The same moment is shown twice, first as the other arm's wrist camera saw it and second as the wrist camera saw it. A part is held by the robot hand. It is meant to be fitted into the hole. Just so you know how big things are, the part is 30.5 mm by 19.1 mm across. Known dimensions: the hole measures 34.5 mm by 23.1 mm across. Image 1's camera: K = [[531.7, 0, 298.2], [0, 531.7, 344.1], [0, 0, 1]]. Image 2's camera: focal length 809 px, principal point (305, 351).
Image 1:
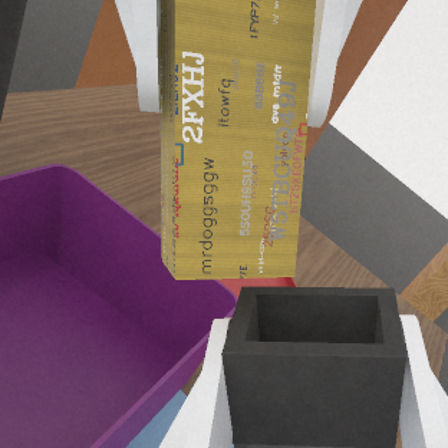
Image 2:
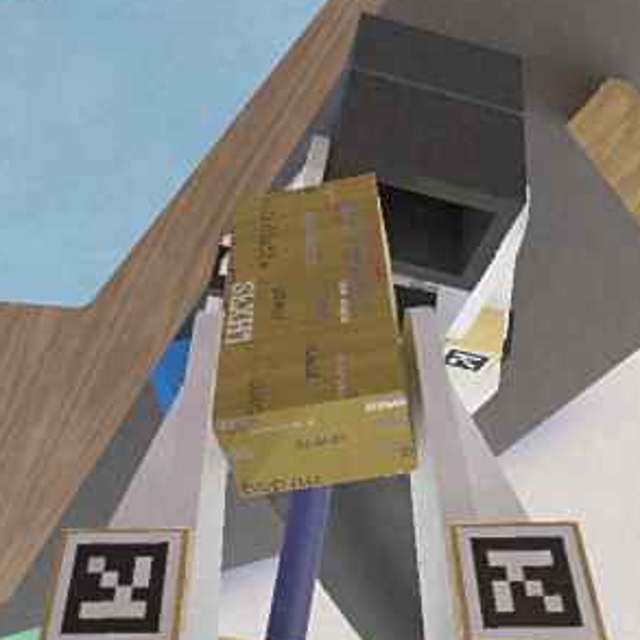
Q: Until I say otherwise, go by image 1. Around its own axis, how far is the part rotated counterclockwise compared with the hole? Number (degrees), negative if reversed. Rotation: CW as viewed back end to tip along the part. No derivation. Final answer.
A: 25.9
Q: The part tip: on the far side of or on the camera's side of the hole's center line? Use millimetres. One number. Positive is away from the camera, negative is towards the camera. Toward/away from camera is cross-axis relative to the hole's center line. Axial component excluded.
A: 8.1
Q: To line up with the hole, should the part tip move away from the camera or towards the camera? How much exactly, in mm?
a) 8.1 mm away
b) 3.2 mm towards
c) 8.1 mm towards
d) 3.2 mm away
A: c
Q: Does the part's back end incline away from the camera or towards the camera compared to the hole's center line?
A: Away
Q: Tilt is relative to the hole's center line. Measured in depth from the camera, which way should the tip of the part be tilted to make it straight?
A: Away from the camera
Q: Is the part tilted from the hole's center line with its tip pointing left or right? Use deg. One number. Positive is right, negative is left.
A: -6.8
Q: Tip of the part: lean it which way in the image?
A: Right
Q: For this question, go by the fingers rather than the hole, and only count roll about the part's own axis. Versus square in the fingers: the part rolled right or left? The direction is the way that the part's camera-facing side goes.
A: Right
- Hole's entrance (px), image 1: (315, 317)
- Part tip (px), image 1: (227, 268)
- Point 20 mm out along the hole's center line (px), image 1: (315, 247)
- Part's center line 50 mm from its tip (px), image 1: (234, 53)
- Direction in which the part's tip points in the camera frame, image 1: [-0.08, 0.92, 0.37]
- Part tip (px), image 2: (313, 224)
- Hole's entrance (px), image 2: (409, 229)
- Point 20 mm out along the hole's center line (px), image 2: (403, 292)
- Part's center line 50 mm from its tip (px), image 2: (316, 377)
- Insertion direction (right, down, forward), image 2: [0.14, -0.80, 0.59]
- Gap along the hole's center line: 11.4 mm
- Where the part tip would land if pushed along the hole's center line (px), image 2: (319, 189)
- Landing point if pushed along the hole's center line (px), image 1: (231, 305)
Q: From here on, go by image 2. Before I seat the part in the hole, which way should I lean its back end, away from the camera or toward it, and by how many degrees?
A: Away from the camera, by 12.8 degrees.
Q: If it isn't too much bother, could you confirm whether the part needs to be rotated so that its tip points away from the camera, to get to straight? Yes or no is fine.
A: No
